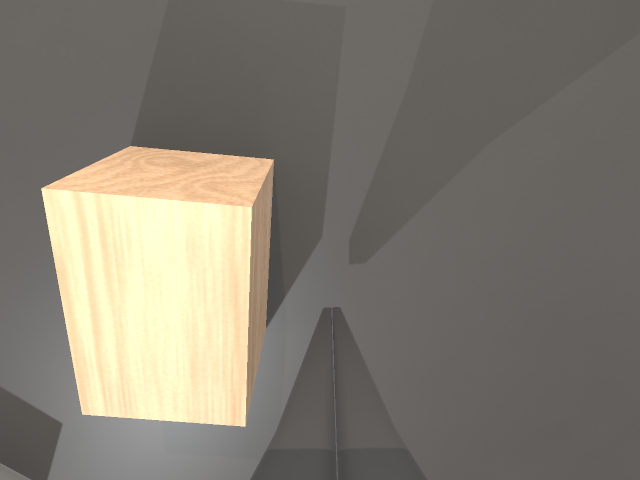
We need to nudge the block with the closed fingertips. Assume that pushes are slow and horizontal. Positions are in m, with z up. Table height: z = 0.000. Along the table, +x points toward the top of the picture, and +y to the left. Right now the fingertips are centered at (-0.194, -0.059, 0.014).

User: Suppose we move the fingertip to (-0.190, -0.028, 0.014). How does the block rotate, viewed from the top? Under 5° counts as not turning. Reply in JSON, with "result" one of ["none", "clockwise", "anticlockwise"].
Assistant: {"result": "clockwise"}
